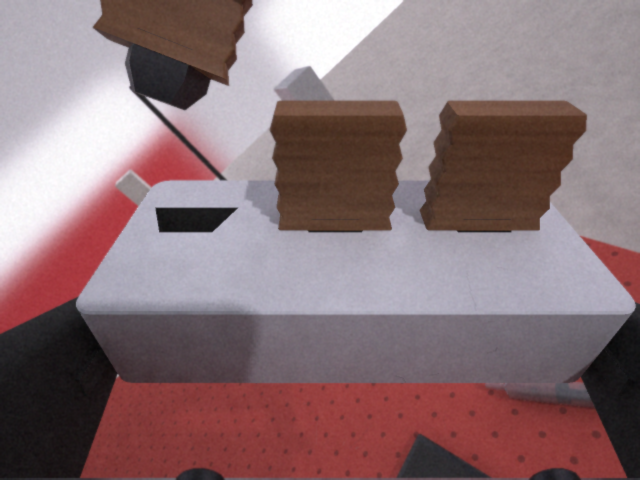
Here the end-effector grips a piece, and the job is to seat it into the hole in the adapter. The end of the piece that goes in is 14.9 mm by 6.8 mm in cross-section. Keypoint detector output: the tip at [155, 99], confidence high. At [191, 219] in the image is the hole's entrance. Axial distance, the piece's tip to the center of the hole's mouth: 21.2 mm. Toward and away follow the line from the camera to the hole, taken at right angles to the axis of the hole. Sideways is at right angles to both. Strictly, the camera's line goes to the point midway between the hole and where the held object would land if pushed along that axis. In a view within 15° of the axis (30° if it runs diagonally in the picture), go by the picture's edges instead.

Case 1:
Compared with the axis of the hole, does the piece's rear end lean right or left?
Right
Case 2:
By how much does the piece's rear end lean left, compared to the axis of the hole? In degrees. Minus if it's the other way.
-29
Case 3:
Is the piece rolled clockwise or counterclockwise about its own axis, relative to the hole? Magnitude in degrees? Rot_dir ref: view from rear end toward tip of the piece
5° counterclockwise
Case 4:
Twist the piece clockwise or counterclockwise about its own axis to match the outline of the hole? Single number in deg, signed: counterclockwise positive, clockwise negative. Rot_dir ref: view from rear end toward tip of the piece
-5
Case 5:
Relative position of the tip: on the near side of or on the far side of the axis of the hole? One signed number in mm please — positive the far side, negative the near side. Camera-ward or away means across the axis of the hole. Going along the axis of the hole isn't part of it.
8.0
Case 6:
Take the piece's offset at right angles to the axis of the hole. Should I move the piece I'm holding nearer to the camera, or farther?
I should move it nearer.
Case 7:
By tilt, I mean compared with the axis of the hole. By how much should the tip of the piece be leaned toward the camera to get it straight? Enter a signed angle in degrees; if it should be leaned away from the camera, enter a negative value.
-20°
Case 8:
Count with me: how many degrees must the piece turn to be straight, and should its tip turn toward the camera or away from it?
20 degrees, away from the camera.
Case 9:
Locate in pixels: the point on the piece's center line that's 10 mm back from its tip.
[170, 42]
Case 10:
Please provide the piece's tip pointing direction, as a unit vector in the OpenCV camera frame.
[-0.33, 0.93, 0.15]
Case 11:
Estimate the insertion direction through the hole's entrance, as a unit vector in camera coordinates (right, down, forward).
[0.00, 0.78, 0.63]
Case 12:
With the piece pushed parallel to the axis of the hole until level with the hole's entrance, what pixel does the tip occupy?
[183, 199]
